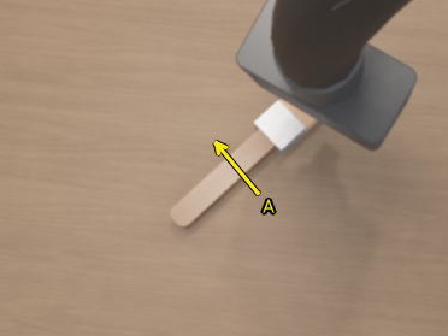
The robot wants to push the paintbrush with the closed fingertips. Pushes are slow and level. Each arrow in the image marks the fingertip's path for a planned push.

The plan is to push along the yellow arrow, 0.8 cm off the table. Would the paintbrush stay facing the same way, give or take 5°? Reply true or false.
false
